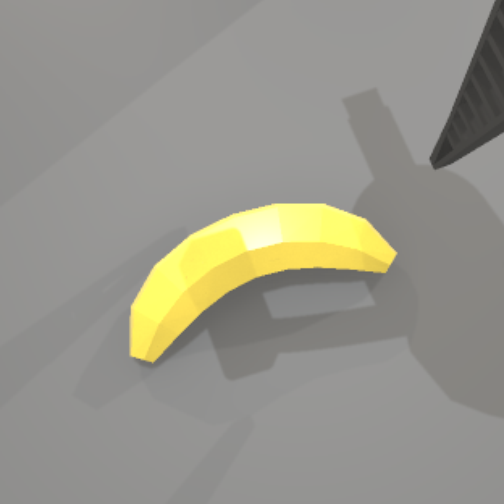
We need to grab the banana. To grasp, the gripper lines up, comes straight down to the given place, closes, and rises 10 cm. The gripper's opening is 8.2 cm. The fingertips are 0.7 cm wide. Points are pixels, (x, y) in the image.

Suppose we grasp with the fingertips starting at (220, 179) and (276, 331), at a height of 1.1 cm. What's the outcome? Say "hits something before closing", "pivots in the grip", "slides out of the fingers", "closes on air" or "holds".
holds
